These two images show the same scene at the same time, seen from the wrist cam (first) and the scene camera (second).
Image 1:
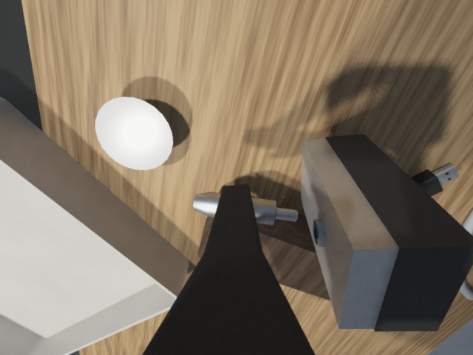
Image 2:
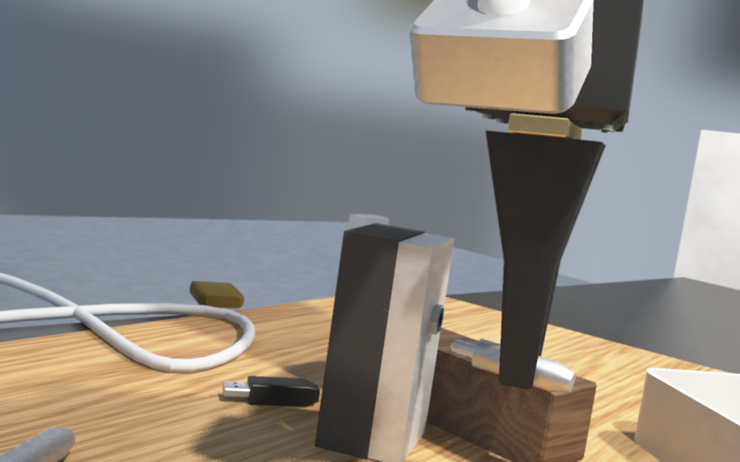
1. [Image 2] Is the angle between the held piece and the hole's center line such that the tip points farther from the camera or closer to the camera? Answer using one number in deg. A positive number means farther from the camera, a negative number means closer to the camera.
11

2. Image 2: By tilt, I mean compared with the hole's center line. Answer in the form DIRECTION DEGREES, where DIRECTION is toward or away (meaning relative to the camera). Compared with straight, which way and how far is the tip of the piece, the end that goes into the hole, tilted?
away 11

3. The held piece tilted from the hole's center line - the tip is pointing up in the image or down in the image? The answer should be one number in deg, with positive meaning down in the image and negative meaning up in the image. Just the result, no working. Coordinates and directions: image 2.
-5

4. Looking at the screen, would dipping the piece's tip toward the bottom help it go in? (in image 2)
Yes

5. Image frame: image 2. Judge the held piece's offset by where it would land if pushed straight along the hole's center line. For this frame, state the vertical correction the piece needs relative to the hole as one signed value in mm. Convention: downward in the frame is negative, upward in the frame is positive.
+8.8 mm

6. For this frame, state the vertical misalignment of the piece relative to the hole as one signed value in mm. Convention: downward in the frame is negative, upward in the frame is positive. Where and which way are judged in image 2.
-8.8 mm

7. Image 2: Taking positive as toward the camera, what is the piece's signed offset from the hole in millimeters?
+1.4 mm
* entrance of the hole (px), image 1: (315, 232)
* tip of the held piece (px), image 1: (296, 216)
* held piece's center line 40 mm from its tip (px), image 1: (214, 204)
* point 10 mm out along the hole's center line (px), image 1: (293, 233)
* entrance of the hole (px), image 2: (440, 320)
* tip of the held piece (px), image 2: (452, 344)
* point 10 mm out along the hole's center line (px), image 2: (464, 325)
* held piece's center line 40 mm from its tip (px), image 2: (548, 374)
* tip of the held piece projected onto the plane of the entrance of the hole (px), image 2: (435, 341)
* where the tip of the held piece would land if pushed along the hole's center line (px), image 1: (312, 215)

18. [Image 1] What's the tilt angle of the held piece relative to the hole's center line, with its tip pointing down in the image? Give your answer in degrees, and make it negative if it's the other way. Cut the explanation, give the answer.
10
